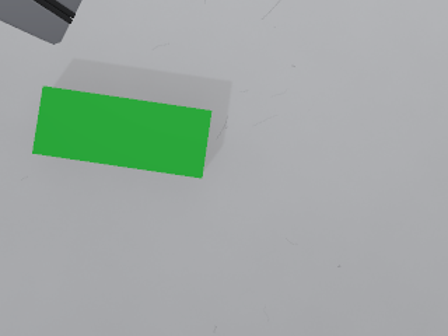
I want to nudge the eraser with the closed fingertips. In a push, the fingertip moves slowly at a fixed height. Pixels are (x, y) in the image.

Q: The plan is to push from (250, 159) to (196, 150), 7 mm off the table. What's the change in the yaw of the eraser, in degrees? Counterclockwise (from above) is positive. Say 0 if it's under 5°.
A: 0
